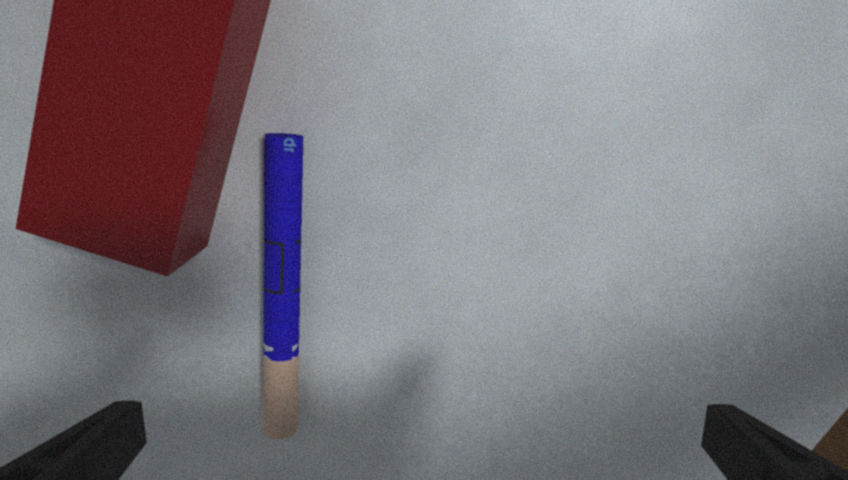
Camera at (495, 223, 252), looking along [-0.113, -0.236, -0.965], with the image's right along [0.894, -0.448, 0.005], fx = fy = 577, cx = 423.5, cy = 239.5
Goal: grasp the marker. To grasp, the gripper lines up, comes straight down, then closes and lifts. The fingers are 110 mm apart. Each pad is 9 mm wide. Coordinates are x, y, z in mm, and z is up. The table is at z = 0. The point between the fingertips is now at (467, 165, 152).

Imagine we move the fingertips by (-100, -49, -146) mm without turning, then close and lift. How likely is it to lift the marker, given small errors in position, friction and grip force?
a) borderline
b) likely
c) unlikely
b
